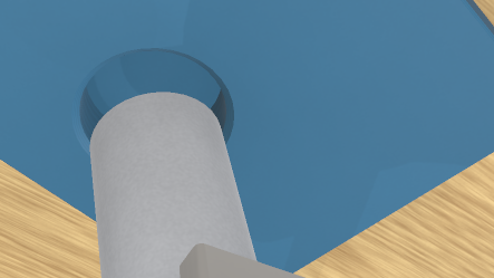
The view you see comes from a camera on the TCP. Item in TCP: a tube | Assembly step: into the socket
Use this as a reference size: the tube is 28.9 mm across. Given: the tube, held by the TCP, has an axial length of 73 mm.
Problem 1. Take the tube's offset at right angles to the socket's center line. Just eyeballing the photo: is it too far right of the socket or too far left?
It's too far right.

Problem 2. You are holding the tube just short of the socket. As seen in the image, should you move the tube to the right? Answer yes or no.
No

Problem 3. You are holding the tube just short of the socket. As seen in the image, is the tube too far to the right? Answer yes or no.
Yes

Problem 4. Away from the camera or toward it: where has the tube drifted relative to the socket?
Toward it

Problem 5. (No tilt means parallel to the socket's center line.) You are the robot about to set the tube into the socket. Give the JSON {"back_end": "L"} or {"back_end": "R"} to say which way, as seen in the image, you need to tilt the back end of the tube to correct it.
{"back_end": "L"}

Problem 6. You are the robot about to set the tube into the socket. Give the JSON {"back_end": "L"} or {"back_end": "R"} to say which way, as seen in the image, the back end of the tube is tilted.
{"back_end": "R"}

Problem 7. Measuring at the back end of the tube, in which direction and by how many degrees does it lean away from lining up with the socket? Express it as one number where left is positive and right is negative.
-8°

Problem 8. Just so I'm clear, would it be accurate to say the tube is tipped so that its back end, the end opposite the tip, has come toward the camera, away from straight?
No
